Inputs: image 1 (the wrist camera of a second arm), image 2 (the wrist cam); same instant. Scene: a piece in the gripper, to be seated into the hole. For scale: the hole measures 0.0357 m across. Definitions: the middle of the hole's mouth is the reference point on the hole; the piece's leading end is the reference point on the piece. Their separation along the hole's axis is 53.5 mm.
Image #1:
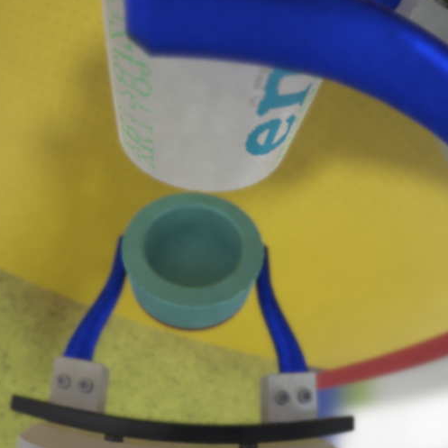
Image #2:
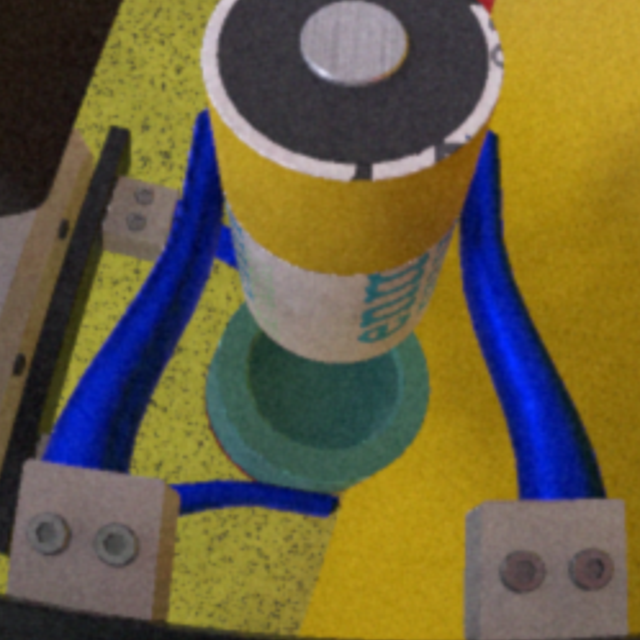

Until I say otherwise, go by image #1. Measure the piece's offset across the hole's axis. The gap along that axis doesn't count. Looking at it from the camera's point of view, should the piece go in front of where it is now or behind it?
behind
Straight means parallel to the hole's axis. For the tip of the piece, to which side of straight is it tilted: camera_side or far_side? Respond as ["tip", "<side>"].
["tip", "far_side"]
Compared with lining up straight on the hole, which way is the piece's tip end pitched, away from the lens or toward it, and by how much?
Away from the lens, 13°
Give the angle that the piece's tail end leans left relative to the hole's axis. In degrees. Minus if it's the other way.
-3
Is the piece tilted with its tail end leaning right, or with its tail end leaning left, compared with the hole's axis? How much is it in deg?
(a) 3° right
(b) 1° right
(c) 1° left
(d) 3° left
a
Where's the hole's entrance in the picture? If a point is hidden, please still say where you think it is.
(193, 241)
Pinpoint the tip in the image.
(204, 123)
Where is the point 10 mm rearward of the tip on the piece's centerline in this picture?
(210, 82)
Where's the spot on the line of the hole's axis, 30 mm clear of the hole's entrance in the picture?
(197, 175)
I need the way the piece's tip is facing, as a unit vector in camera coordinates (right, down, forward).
[-0.11, 0.39, 0.91]
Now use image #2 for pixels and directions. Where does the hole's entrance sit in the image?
(326, 374)
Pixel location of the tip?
(337, 272)
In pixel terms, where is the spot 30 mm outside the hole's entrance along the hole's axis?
(364, 330)
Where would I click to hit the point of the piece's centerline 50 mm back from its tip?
(349, 104)
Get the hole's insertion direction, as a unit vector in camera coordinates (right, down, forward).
[-0.31, 0.55, 0.78]
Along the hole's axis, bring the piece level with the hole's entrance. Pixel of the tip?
(276, 365)
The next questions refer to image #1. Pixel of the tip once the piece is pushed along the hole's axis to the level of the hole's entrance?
(193, 269)
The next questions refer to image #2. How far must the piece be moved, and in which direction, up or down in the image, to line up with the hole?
0.8 mm down
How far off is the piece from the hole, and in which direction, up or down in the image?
0.8 mm up
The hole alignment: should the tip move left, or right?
Right
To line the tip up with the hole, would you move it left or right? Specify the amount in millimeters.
Right, 11.8 mm
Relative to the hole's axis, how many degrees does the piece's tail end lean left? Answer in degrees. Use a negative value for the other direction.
+14
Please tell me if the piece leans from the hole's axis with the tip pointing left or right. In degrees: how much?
Right, 14°
